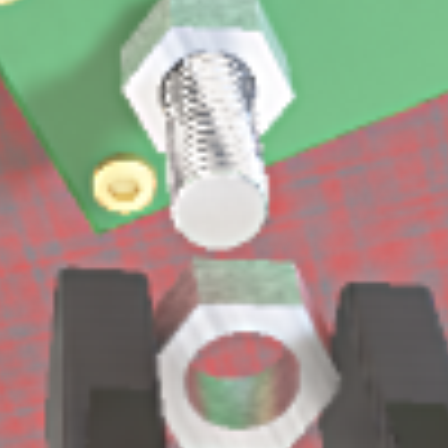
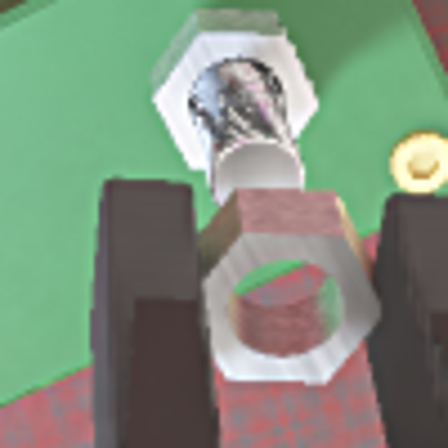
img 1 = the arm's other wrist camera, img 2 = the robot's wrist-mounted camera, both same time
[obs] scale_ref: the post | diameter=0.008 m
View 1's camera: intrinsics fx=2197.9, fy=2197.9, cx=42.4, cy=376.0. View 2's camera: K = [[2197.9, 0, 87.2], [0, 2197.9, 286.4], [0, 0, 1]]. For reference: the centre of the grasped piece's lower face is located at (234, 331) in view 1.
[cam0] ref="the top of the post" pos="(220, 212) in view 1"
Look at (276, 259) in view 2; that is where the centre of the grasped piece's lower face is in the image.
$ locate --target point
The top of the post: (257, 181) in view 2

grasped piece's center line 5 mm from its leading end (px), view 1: (240, 367)
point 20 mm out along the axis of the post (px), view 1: (236, 371)
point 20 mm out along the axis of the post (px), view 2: (285, 289)
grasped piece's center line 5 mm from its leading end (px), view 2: (283, 296)
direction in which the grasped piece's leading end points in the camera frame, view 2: [-0.02, -0.54, 0.84]
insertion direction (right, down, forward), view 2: [-0.04, -0.44, 0.90]
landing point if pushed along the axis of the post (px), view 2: (256, 180)
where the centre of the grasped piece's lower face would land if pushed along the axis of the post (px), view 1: (221, 214)
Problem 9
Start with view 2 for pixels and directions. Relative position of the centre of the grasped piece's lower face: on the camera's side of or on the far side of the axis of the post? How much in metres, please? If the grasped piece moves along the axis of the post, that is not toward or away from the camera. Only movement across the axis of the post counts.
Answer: 0.000 m
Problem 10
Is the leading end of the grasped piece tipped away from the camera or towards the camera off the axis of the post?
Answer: towards
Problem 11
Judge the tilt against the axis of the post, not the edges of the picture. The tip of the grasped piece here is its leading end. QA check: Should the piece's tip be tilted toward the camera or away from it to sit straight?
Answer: The tip should be tilted 6° away from the camera.
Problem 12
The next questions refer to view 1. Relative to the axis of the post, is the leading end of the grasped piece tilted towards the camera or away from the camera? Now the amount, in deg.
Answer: away, 7 degrees
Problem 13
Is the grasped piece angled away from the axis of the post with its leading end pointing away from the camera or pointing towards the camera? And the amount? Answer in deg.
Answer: away, 7 degrees
